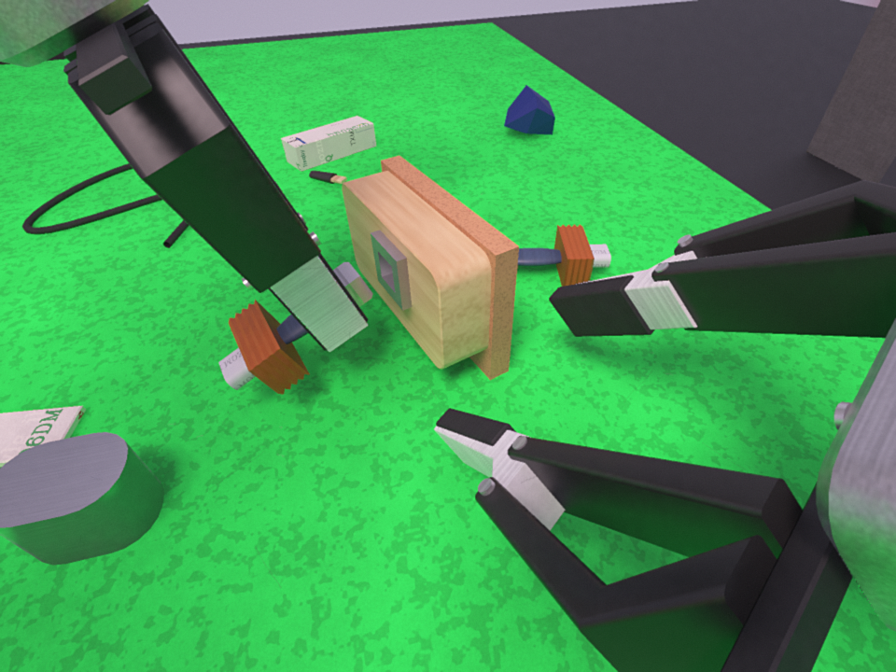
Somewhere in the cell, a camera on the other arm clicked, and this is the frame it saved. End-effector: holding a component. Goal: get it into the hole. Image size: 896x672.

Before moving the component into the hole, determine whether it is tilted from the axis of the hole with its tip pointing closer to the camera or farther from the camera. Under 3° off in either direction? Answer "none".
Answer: closer
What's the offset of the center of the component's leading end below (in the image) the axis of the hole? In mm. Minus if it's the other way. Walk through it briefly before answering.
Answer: Tip at (360, 278), hole at (386, 271)
Gap along the axis ≈ 10.9 mm
Pushed straight in, it lands at (383, 270)
Its miss has a component of 2.8 px up in the image
Scale that way ≈ 2.3 px/mm
Offset = 2.8 / 2.3 = 1.2 mm
Answer: -1.2
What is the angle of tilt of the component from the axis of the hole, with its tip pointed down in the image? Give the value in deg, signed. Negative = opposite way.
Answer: -17
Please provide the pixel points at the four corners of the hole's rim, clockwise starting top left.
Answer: (377, 250), (391, 266), (395, 292), (381, 276)
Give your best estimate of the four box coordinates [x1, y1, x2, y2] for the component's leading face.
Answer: [348, 262, 372, 293]
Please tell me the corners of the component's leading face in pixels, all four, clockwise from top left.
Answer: (348, 262), (360, 275), (372, 293), (361, 280)
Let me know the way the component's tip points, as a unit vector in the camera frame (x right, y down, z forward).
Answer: [0.79, -0.61, 0.10]
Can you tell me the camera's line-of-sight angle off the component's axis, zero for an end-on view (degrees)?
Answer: 88
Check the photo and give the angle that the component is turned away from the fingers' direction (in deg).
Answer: 92
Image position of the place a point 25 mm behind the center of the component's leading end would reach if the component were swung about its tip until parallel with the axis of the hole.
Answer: (305, 297)
